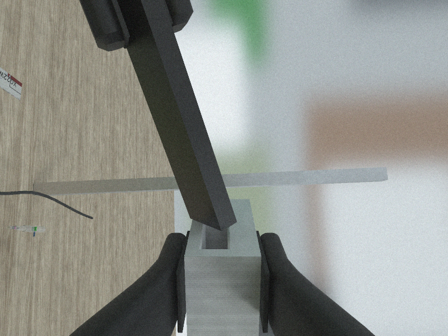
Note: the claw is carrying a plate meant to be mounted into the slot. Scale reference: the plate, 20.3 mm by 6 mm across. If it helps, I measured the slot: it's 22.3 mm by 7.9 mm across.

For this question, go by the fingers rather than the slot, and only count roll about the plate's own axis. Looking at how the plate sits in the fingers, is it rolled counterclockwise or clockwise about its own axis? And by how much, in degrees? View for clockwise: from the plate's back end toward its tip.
16 degrees counterclockwise
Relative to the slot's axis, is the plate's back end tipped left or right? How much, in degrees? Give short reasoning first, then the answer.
Tip at (212, 220)
50 mm back along its center line: (158, 68)
If it were straight, that would be at (210, 60)
The difference has a component of 52.5 px left
At about 3.48 px/mm, that's 52.5 / 3.48 = 15.1 mm
Its back end leans asin(15.1 / 50) = 18° that way, so its tip points right
=> 18 degrees left
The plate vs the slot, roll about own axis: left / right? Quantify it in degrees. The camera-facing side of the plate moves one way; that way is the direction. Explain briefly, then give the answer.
Across its tip, its midline runs from (204, 224) to (219, 216)
Matched to the slot, that would run from (203, 223) to (221, 218)
So it's rolled about 35° right
=> 35 degrees right
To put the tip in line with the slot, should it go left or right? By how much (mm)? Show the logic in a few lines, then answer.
Tip at (212, 220), slot at (215, 231)
Gap along the axis ≈ 3.1 mm
Pushed straight in, it lands at (212, 229)
Its miss has a component of 3.2 px left
Scale that way ≈ 3.05 px/mm
Offset = 3.2 / 3.05 = 1.0 mm
=> 1.0 mm right
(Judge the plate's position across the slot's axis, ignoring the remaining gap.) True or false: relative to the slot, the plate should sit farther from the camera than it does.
False
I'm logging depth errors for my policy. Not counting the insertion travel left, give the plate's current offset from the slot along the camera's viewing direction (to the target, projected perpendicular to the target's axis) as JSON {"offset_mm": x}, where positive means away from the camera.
{"offset_mm": 1.5}
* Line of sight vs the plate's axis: 67 degrees
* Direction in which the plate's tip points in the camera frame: [0.30, 0.92, 0.26]
